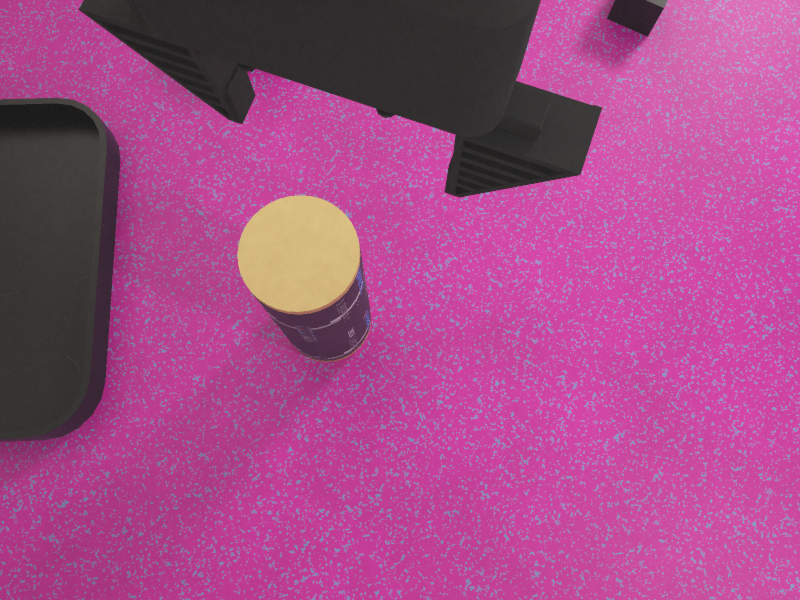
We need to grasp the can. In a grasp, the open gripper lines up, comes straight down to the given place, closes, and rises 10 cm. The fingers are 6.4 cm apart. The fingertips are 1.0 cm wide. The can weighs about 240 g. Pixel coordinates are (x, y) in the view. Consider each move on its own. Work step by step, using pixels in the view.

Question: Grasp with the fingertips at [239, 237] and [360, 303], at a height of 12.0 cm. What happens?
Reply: Way in: clear.
The fingers overlap it by 1.4 cm from their tips.
Width at the pads: 5.2 cm
Once gripped, the pads press on it head-on.
Weight: about 240 g
Center of mass: [316, 291], 0.4 cm horizontally from the middle of where it's gripped
The pads can hold that.
Answer: It's held firmly, and lifts cleanly.

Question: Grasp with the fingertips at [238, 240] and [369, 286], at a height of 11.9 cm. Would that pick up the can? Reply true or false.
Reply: Way in: clear.
The fingers overlap it by 1.5 cm from their tips.
Width at the pads: 5.2 cm
Once gripped, the pads press on it head-on.
Weight: about 240 g
Center of mass: [316, 291], 0.1 cm horizontally from the middle of where it's gripped
The pads can hold that.
Answer: true

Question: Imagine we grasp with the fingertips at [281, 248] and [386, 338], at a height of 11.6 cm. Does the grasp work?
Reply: Way in: a finger hits the can at [282, 227].
Answer: No.

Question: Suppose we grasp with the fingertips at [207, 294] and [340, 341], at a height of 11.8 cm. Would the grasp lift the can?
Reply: Way in: clear.
The fingers overlap it by 1.6 cm from their tips.
They meet a corner or a slope.
That's too steep for friction to hold.
Answer: No.

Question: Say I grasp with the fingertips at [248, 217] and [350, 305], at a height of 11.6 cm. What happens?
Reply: Way in: clear.
The fingers overlap it by 1.8 cm from their tips.
Width at the pads: 5.2 cm
Once gripped, the pads press on it head-on.
Weight: about 240 g
Center of mass: [316, 291], 0.2 cm horizontally from the middle of where it's gripped
The pads can hold that.
Answer: It's held firmly, and lifts cleanly.
